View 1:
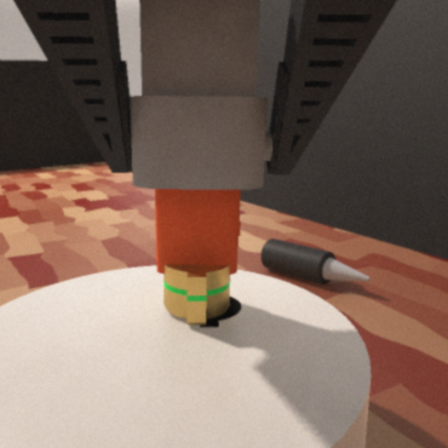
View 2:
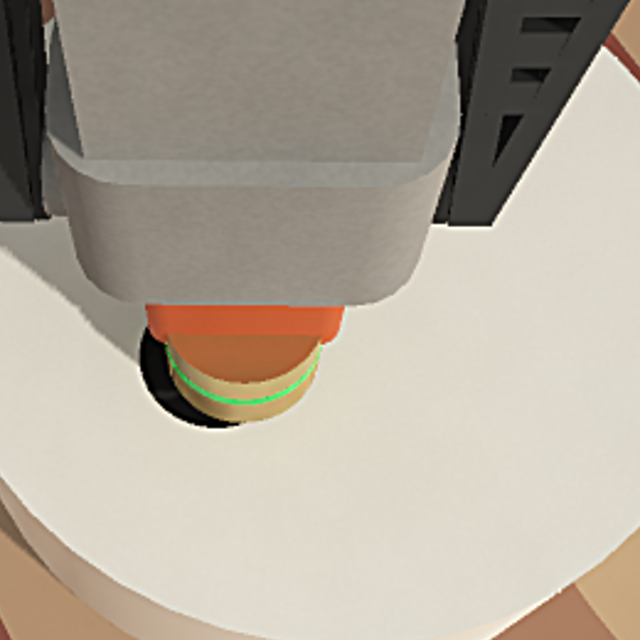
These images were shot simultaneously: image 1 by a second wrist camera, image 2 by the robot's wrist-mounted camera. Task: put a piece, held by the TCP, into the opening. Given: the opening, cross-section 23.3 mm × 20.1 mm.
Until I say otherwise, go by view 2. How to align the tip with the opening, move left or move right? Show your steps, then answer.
Tip at (242, 354), opening at (215, 356)
Gap along the axis ≈ 0.6 mm
Pushed straight in, it lands at (242, 356)
Its miss has a component of 26.9 px right
Scale that way ≈ 7.61 px/mm
Offset = 26.9 / 7.61 = 3.5 mm
Answer: left
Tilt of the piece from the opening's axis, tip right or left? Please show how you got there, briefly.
Tip at (242, 354)
50 mm back along its center line: (250, 140)
If it were straight, that would be at (275, 143)
The difference has a component of 24.9 px left
At about 10.77 px/mm, that's 24.9 / 10.77 = 2.3 mm
Its back end leans asin(2.3 / 50) = 3° that way, so its tip points right
Answer: right
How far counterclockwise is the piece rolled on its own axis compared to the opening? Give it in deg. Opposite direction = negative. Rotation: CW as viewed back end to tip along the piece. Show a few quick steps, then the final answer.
Across its tip, its midline runs from (171, 353) to (314, 355)
Matched to the opening, that would run from (171, 353) to (314, 355)
So it's rolled about 0°
Answer: 0
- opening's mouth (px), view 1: (208, 306)
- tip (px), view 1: (196, 305)
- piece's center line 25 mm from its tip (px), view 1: (197, 225)
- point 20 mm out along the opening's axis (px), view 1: (206, 243)
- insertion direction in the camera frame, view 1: [0.04, 0.96, 0.28]
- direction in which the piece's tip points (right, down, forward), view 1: [-0.01, 0.96, 0.28]
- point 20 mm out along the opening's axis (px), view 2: (222, 289)
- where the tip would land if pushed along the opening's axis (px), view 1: (196, 306)
